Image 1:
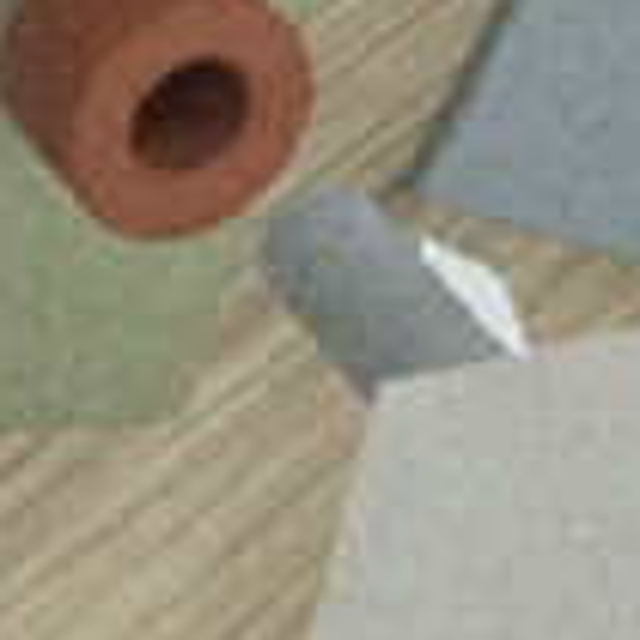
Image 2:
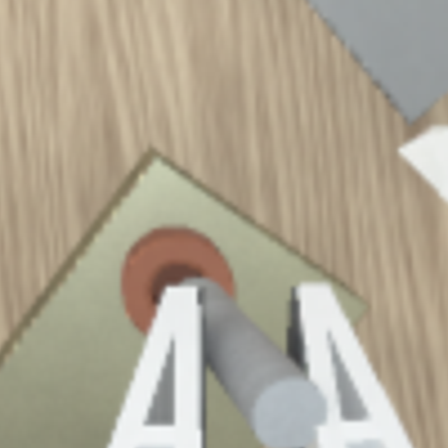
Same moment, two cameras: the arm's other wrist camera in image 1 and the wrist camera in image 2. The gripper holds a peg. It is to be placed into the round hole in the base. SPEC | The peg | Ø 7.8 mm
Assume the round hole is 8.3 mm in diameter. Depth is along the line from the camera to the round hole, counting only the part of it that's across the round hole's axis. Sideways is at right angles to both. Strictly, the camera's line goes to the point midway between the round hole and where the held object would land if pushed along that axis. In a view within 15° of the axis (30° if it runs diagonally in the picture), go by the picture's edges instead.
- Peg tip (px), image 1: x=314, y=235
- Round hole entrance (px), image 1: x=197, y=124
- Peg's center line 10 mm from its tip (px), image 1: x=405, y=340
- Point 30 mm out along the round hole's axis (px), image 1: x=464, y=388
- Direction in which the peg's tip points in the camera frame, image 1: [-0.54, -0.43, 0.72]
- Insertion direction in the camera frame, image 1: [-0.54, -0.34, 0.77]
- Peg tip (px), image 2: x=198, y=303
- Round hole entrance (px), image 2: x=178, y=291
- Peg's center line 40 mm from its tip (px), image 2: x=271, y=392
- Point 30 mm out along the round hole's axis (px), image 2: x=195, y=340
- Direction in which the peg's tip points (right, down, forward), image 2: [-0.17, 0.04, 0.98]
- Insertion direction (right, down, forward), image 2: [-0.07, 0.07, 1.00]
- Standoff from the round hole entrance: 12 mm
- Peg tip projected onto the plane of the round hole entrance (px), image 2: x=191, y=286
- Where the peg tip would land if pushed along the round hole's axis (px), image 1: x=216, y=139
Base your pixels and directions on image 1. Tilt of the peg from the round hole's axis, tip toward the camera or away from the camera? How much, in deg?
Toward, 5°
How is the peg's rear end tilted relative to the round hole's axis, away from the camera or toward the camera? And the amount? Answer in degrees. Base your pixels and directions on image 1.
Away, 5°
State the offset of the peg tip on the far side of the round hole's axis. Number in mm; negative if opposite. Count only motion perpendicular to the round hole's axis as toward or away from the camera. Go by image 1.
2
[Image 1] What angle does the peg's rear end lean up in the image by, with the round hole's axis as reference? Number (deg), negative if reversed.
-3
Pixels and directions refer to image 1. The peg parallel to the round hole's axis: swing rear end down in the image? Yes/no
No
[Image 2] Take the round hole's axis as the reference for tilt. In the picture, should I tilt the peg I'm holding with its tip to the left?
No
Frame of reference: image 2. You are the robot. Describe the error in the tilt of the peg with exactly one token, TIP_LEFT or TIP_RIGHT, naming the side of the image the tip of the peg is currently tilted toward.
TIP_LEFT
